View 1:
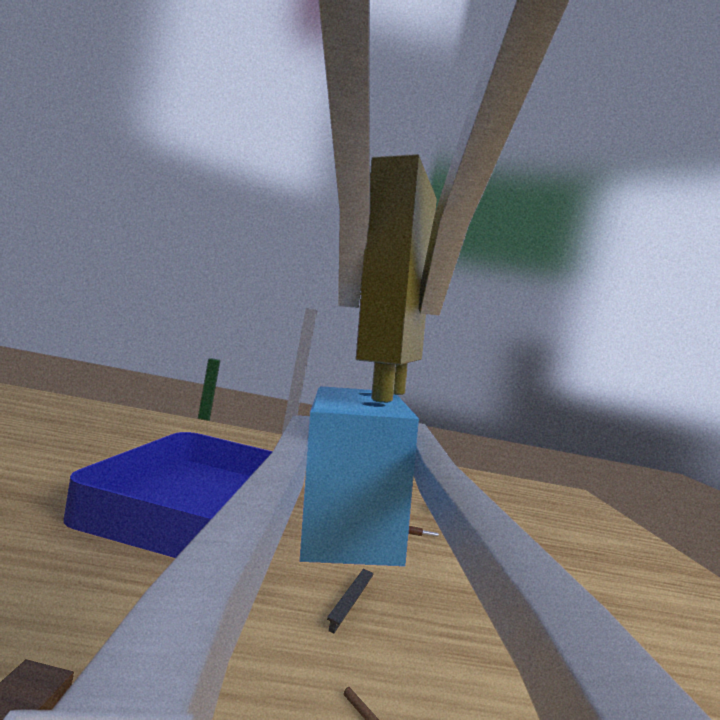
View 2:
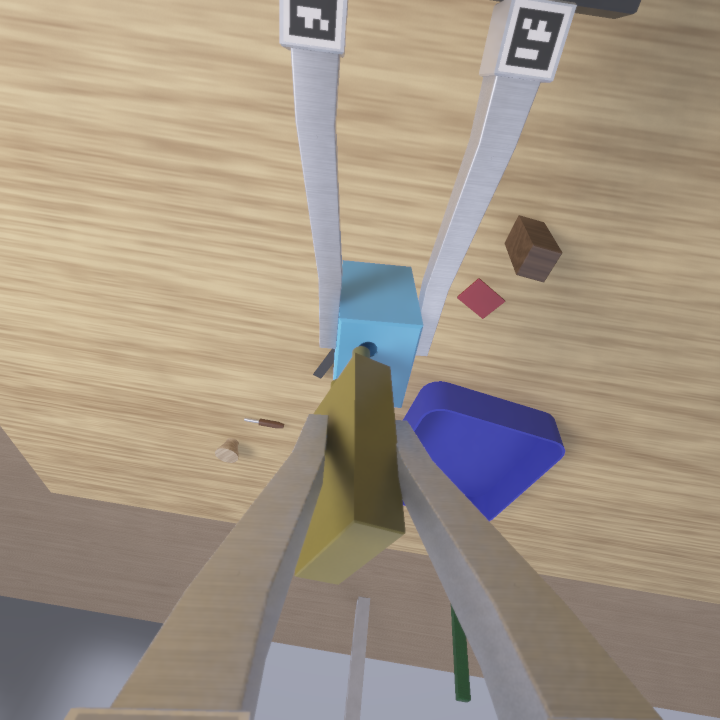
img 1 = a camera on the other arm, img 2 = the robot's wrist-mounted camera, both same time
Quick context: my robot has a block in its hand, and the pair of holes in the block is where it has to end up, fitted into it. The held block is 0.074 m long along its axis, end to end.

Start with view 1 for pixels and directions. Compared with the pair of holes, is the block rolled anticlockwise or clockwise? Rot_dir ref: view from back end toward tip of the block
Clockwise
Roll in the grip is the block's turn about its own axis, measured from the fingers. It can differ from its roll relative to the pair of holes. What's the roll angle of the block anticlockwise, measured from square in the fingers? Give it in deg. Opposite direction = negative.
-22
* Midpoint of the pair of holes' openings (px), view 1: (370, 399)
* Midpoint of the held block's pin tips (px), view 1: (389, 397)
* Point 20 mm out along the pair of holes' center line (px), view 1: (375, 341)
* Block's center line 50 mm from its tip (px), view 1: (401, 251)
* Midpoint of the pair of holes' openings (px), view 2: (365, 367)
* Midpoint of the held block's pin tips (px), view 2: (349, 368)
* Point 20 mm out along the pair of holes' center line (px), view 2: (365, 404)
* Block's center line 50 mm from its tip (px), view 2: (347, 478)
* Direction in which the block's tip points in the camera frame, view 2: [0.00, -0.66, 0.75]
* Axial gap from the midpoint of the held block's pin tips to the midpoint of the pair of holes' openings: 1.2 mm
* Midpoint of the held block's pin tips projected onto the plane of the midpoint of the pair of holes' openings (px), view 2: (349, 366)
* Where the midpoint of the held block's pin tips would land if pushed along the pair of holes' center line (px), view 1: (388, 400)
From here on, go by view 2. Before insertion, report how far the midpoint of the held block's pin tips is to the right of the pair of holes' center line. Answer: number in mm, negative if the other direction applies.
-6.3
